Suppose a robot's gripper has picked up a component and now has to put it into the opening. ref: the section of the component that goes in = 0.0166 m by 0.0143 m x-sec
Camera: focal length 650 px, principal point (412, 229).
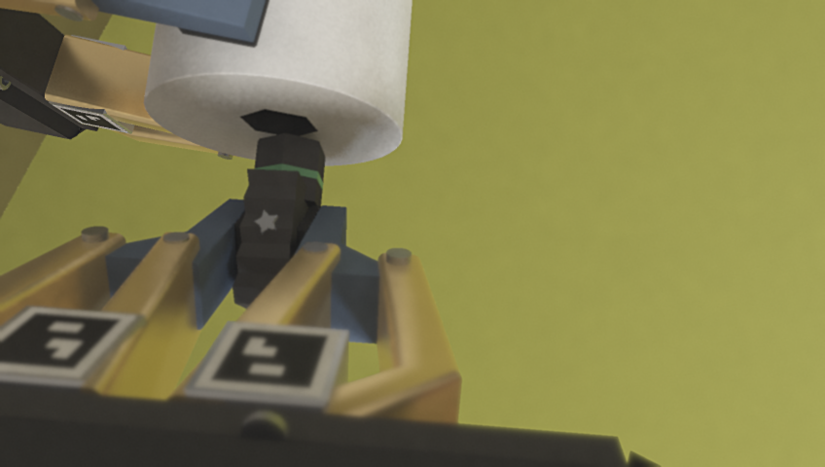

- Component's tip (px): (292, 146)
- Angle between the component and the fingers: 54.2 deg
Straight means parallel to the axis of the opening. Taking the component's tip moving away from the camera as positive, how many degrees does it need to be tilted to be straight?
-2.9°
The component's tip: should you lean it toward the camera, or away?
toward
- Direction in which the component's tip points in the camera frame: [0.05, -0.97, 0.25]
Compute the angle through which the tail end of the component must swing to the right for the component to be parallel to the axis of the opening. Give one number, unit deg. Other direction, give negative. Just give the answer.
-0.1
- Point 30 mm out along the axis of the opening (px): (264, 258)
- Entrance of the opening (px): (279, 124)
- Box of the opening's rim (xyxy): [241, 109, 316, 136]
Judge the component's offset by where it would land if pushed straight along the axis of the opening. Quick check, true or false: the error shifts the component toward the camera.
False
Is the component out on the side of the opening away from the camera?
Yes
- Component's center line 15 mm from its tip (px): (286, 207)
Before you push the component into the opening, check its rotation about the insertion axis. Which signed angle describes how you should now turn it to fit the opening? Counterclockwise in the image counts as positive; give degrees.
+8.1°
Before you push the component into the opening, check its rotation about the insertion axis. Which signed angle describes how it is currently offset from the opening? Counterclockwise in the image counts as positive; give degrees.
-8.1°
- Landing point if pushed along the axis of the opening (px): (293, 137)
